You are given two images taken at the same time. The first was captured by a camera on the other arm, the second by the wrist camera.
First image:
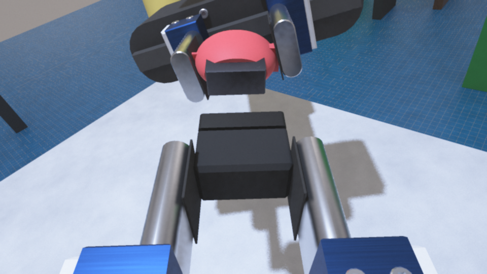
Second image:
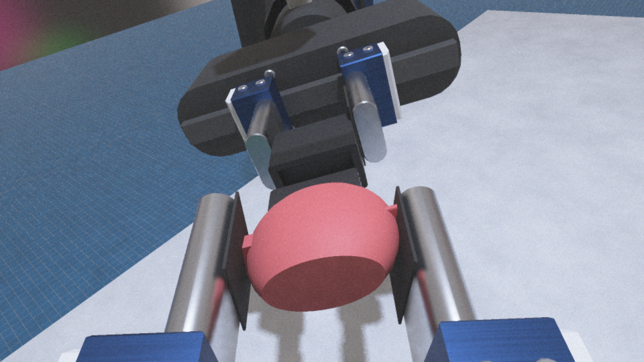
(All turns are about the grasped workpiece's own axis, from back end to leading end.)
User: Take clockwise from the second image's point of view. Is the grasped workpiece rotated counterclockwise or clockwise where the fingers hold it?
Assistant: counterclockwise
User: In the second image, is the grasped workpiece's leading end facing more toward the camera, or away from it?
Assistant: away
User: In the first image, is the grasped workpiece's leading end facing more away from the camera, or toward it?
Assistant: toward
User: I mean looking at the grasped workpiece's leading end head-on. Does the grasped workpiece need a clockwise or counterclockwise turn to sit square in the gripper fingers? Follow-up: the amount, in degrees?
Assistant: counterclockwise, 16°
